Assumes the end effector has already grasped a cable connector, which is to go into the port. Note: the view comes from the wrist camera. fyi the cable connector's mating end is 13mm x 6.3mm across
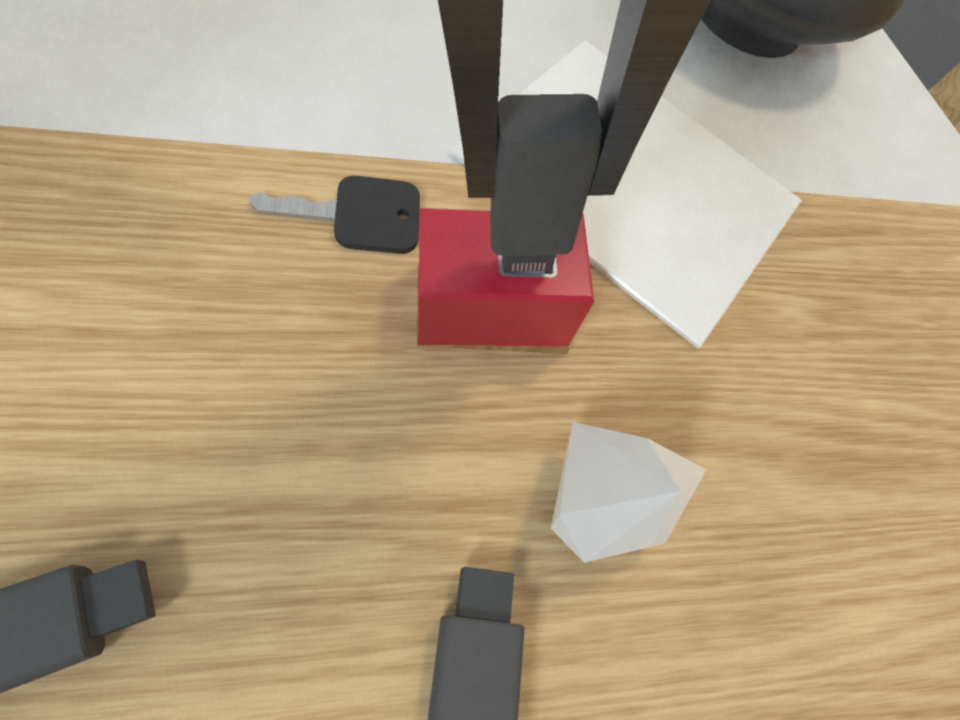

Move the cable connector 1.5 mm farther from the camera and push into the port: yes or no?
No. Swing the cable connector's tail end 5° right, pivoting on its tip. Then make that move, and slide it straight in.
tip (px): [526, 261]
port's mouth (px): [527, 262]
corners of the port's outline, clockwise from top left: [501, 250], [551, 252], [553, 274], [502, 273]
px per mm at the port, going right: 3.8
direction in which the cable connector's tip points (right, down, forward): [-0.01, 0.39, 0.92]
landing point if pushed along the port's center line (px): [525, 266]
